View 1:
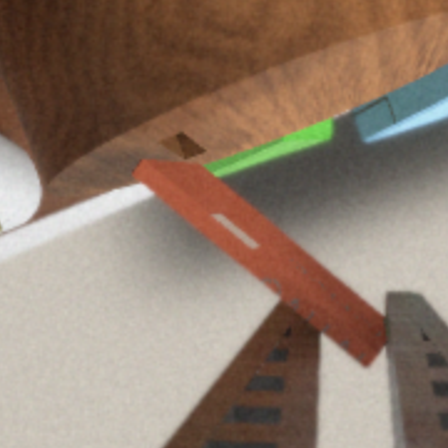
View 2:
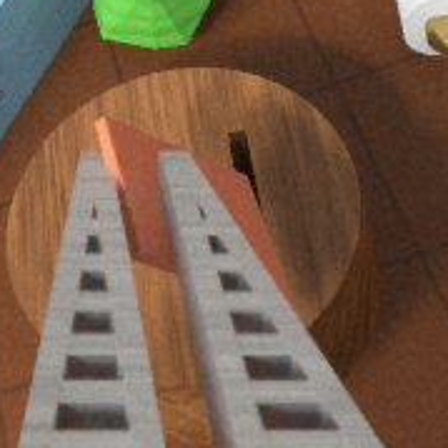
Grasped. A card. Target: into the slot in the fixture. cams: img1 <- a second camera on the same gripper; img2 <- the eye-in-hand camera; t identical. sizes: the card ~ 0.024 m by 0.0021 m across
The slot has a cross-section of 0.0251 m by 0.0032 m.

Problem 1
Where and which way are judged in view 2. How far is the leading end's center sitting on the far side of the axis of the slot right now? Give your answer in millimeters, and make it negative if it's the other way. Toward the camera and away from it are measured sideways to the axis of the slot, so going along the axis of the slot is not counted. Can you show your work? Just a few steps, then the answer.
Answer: View 2: leading end at [265, 241], slot at [248, 193]
View 1: leading end at [167, 167], slot at [184, 147]
Let g be the gap along the axis, d the offset away from view 2's camera, and s the offset to the right in view 2
s ≈ -0.2 mm
In view 2 it looks -7.7 mm out along the axis: 0.53 g + 0.85 d = -7.7
In view 1 it looks 1.5 mm out along the axis: 0.99 g + 0.12 d + 0.03 s = 1.5
Solving: g = 2.8 mm, d = -10.8 mm
So: -10.8
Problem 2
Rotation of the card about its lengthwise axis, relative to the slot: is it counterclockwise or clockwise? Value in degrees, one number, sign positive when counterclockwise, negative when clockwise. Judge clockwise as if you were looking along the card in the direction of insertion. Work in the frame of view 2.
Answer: 8
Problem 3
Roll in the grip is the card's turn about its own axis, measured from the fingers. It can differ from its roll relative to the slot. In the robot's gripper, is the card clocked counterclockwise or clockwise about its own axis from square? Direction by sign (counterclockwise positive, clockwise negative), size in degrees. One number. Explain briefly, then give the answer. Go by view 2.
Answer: Across its leading end, its midline runs from [260, 244] to [270, 237]
Square in the fingers, that would run from [260, 243] to [271, 239]
So it's rolled about 13° counterclockwise
So: 13
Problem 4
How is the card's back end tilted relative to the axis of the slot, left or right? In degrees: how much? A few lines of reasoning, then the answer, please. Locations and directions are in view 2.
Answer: Leading end at [265, 241]
30 mm back along its center line: [126, 187]
If it were straight, that would be at [223, 136]
The difference has a component of 110.1 px left
At about 7.25 px/mm, that's 110.1 / 7.25 = 15.2 mm
Its back end leans asin(15.2 / 30) = 30° that way, so its leading end points right
So: Left, 30°
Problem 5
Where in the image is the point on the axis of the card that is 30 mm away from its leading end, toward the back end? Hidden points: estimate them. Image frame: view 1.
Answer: [370, 335]
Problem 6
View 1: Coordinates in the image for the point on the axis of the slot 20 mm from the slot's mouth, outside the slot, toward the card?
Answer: [241, 299]
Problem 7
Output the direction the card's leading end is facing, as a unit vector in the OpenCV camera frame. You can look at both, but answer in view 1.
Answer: [-0.77, -0.64, 0.02]
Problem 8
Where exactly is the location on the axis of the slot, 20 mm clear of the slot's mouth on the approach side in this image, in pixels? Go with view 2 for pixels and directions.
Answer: [221, 126]
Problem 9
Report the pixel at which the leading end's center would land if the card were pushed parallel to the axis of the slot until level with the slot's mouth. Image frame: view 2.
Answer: [269, 250]
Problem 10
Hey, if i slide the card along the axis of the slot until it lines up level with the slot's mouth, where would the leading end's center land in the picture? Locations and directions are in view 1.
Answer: [158, 143]
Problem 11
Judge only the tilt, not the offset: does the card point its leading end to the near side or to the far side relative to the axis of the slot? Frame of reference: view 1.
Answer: Far side
